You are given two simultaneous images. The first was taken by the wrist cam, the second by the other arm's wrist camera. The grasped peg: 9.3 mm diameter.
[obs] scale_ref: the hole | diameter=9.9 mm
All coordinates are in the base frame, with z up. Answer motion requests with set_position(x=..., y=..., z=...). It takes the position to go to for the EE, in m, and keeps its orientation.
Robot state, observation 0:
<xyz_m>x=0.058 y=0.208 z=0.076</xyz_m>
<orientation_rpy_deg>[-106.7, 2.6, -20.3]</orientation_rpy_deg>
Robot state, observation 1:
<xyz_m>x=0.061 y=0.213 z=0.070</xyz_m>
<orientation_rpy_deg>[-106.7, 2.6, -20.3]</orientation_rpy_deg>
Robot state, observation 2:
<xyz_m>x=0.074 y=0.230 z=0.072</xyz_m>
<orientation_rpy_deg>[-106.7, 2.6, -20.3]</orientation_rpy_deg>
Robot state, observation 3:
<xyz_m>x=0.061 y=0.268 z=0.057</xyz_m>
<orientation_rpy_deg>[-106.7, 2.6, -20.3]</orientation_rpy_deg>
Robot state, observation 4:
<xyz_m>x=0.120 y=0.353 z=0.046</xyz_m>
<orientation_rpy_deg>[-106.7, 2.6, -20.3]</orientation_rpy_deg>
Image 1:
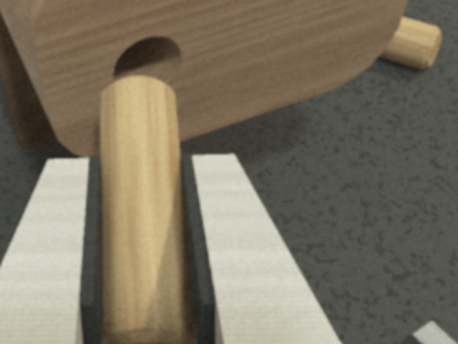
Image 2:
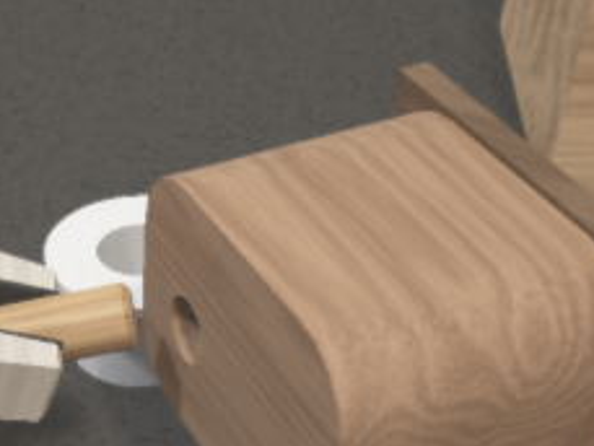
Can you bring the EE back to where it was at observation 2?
set_position(x=0.074, y=0.230, z=0.072)
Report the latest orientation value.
[-106.7, 2.6, -20.3]
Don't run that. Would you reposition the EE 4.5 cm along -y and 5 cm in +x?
set_position(x=0.170, y=0.308, z=0.046)
